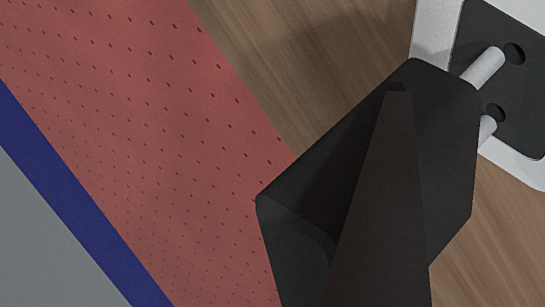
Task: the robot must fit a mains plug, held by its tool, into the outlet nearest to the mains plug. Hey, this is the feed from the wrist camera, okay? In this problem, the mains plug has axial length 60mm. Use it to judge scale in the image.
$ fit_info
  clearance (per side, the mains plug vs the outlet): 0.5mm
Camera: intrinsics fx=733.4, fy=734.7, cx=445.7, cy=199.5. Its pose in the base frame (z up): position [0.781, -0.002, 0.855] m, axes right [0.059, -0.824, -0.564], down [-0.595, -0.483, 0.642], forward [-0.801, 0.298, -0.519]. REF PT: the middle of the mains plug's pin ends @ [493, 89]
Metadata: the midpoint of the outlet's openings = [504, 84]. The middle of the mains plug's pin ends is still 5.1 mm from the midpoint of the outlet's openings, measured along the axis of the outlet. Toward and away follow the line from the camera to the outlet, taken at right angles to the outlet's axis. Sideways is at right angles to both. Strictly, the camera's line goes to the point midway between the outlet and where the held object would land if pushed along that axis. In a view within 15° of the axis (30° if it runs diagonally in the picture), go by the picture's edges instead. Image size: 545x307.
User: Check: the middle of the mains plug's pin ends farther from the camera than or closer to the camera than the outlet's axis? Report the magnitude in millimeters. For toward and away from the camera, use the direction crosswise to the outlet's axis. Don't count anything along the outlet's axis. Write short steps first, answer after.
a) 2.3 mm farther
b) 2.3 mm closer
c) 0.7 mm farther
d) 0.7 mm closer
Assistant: Tip at [493, 89], outlet at [504, 84]
Gap along the axis ≈ 5.1 mm
Pushed straight in, it lands at [505, 76]
Its miss has a component of 7.1 px closer to the camera
Scale that way ≈ 3.09 px/mm
Offset = 7.1 / 3.09 = 2.3 mm
Answer: b
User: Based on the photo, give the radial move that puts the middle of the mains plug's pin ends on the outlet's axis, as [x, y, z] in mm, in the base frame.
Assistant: [-2.5, 0.0, 0.0]
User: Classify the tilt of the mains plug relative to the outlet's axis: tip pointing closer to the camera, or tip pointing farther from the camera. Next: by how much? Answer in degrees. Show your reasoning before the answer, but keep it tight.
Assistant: If it were straight, the mains plug would be seen about 50° from end-on
It's seen about 49° from end-on
Its rear end leans 50 - 49 = 1° closer to the camera, so its tip points farther from the camera
Answer: Farther, 1°
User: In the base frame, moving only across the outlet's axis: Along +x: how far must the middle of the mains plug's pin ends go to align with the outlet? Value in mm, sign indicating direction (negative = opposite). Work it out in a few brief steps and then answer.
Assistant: Move right ≈ 1.1 mm, along [-0.41, -0.91, 0.00]
Move farther from the camera ≈ 2.3 mm, along [-0.91, 0.41, 0.00]
x: 1.1 × -0.41 + 2.3 × -0.91 = -2.5 mm
Answer: -2.5
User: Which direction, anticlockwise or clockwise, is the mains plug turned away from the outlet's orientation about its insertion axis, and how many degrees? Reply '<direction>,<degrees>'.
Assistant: anticlockwise,9
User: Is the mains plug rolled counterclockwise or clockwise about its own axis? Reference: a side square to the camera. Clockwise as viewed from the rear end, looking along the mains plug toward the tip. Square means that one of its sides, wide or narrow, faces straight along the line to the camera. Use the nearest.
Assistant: Counterclockwise
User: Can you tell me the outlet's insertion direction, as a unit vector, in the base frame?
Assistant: [0.00, 0.00, -1.00]
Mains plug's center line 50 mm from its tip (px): [342, 248]
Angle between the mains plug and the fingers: 34°
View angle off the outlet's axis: 49°
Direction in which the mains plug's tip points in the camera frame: [0.56, -0.63, 0.53]
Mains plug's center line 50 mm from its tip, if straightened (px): [342, 250]
